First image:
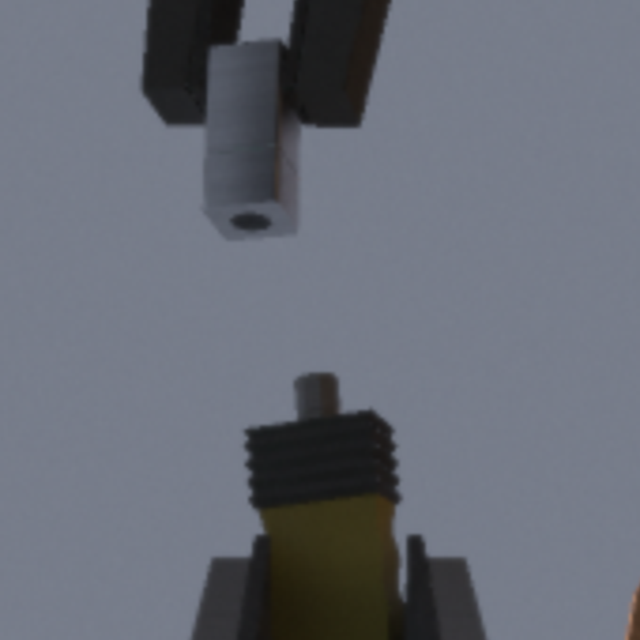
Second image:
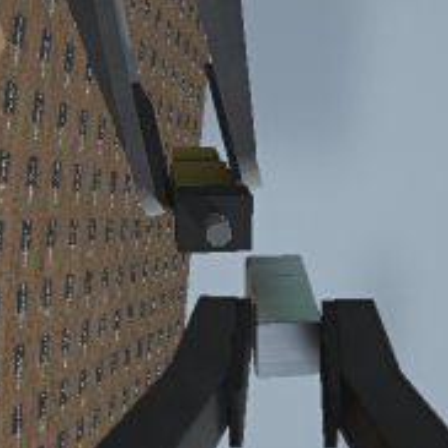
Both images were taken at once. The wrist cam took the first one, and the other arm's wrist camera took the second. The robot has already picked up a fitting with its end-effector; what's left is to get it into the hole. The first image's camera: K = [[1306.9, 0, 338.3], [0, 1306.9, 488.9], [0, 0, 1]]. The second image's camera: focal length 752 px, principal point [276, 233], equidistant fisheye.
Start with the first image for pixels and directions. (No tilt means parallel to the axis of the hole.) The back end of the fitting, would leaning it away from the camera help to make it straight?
No
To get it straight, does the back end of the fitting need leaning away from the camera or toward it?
Toward the camera
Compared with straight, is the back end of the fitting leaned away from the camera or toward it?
Away from the camera
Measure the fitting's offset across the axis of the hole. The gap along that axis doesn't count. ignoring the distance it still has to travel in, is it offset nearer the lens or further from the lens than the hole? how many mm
nearer the lens, 2.6 mm
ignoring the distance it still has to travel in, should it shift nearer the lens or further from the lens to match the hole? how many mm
further from the lens, 2.6 mm
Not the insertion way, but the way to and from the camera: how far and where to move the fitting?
2.6 mm farther from the camera
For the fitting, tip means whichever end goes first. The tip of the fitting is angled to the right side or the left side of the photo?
It is angled to the left side.
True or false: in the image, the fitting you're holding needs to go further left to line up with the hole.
True
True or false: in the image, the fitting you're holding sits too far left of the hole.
False
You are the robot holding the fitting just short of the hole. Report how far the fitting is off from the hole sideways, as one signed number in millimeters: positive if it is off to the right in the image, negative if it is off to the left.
+9.0 mm
